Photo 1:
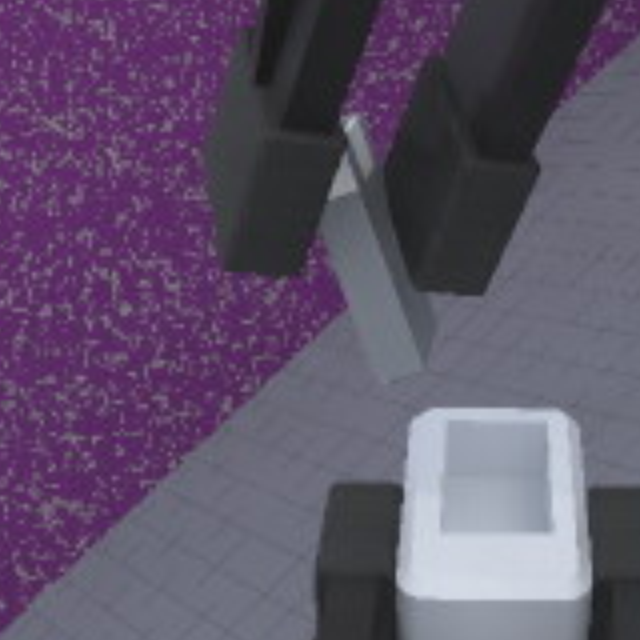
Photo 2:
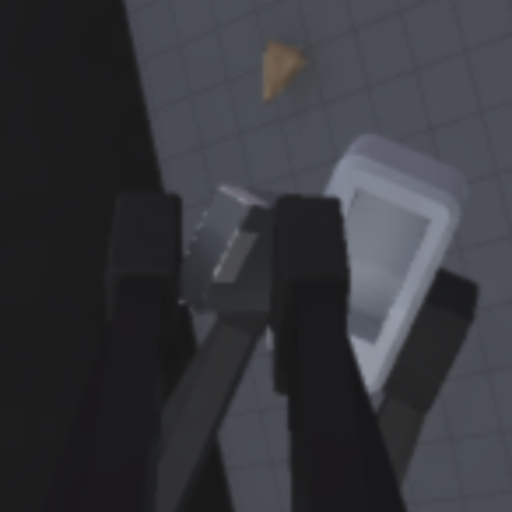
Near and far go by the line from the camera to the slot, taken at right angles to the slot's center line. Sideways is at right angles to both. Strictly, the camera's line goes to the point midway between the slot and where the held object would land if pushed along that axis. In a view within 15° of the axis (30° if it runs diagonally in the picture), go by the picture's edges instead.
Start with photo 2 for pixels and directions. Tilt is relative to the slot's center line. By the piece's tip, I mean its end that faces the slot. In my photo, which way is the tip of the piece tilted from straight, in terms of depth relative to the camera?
Away from the camera
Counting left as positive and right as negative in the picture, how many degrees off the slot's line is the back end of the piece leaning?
20°
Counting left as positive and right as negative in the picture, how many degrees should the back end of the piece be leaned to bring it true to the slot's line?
-20°
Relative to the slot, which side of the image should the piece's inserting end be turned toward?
Left
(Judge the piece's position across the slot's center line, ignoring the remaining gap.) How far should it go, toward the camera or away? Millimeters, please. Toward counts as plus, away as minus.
-2 mm
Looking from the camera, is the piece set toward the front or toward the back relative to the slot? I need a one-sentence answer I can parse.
It is set toward the front.
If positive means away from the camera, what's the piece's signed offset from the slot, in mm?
-2 mm
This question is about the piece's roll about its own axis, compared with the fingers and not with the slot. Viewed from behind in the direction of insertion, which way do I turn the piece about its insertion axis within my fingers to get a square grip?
Anticlockwise
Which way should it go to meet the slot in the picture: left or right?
Right
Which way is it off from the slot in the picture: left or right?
Left
